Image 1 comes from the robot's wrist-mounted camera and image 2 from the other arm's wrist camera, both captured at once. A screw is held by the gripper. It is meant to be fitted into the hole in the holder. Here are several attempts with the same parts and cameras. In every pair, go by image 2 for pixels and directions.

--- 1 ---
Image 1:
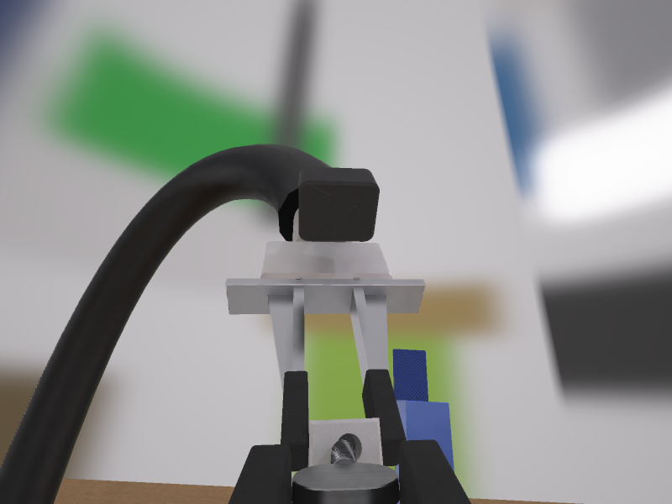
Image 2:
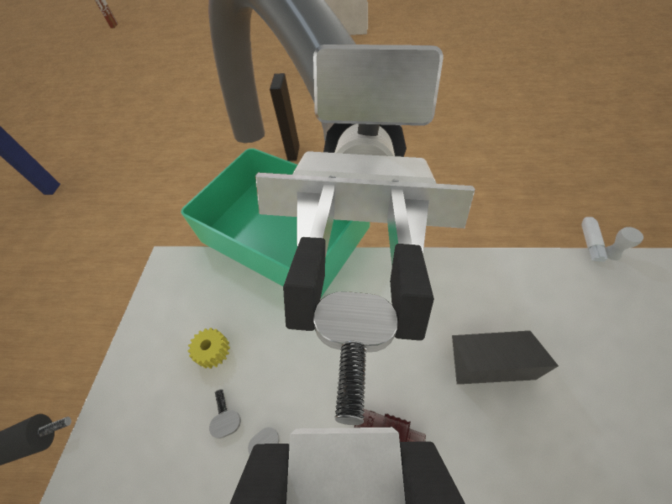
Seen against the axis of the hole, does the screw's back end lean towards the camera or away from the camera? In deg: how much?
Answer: away, 10°
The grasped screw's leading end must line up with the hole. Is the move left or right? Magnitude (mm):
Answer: left, 2.5 mm
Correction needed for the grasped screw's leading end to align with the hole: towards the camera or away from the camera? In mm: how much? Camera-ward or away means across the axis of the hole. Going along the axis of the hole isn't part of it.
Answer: towards, 1.1 mm
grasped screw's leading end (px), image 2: (349, 421)

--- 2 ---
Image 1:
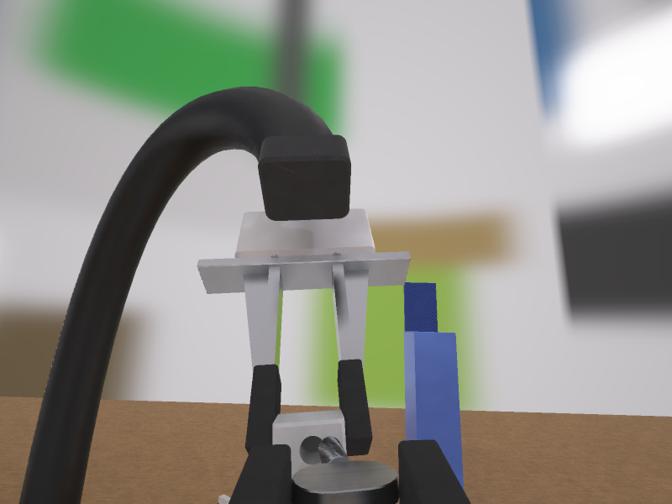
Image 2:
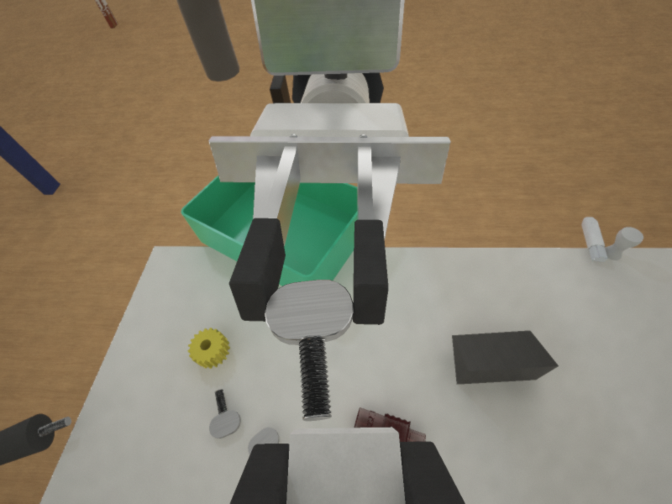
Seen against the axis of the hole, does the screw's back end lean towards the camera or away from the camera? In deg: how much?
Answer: away, 2°
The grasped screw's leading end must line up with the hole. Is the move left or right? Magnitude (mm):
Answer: right, 5.8 mm
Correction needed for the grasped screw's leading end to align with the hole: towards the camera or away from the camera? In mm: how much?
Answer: away, 0.6 mm
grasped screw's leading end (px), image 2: (317, 418)
